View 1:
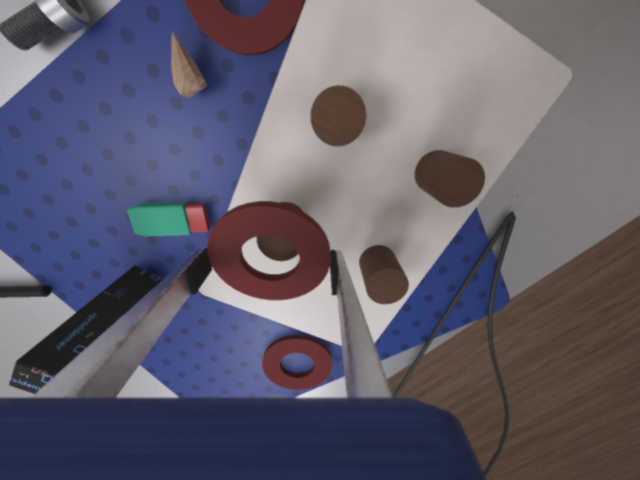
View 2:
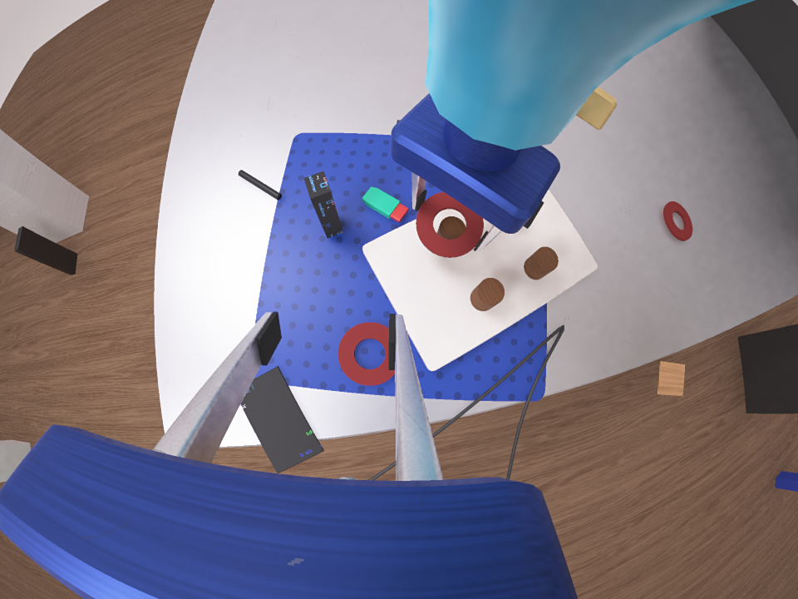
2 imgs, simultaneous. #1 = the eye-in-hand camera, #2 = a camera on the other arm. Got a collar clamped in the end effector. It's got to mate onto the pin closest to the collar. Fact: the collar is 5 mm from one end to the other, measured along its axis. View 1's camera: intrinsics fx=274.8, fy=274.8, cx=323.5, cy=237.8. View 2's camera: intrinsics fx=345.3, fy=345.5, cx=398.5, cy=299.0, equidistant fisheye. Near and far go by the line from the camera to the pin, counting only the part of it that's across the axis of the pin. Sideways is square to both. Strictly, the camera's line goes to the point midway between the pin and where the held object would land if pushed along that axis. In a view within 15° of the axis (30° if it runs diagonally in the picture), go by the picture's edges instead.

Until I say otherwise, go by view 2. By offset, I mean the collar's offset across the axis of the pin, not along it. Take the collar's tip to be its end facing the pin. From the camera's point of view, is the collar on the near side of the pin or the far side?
The near side.
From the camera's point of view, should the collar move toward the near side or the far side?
Toward the far side.
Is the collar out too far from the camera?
No
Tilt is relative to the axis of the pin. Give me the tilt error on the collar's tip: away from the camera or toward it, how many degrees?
Away from the camera, 11.9°
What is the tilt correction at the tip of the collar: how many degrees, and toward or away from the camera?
11.9° toward the camera
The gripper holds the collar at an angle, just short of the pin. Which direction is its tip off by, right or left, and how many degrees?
Right, 3.1 degrees
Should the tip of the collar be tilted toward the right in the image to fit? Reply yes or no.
no
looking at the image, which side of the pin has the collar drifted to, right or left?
left
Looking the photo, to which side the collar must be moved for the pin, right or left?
Right
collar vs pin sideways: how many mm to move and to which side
3.8 mm, right
